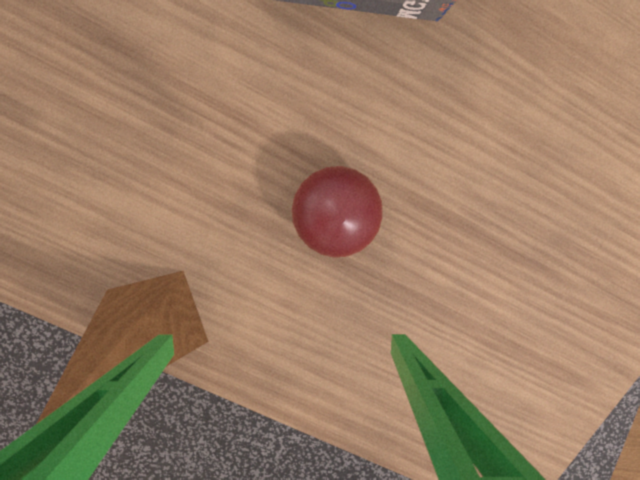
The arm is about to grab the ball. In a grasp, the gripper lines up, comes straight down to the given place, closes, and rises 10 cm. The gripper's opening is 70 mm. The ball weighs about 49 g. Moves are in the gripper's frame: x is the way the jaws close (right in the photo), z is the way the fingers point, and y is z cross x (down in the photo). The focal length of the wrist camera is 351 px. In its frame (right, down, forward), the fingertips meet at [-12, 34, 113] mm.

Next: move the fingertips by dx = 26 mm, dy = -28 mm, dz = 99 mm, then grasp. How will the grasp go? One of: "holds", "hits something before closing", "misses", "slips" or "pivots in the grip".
holds

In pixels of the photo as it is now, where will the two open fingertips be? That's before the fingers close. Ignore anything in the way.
[280, 213] and [401, 213]

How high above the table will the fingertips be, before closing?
33 mm
